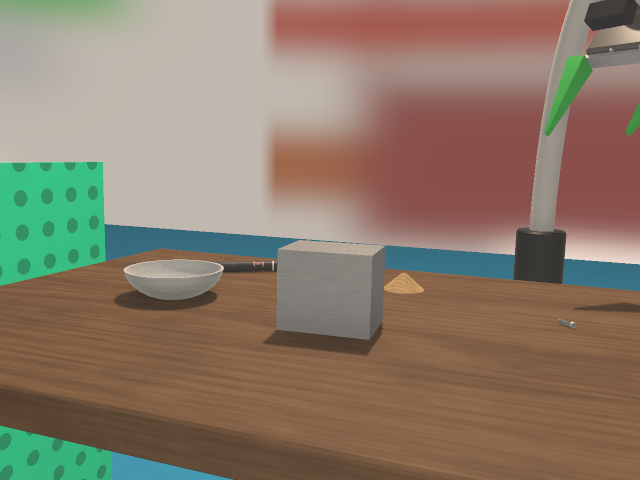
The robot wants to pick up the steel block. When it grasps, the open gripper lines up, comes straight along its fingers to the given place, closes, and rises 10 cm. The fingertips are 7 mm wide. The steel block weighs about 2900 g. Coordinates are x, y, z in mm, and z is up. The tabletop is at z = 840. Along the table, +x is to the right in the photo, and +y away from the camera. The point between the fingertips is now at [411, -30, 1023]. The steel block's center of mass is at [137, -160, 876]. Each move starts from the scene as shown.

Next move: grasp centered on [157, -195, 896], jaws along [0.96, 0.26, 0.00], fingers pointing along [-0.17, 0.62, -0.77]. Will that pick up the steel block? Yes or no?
No

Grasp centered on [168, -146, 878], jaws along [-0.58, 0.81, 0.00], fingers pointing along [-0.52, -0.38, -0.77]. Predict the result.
It slips out of the fingers as they lift.
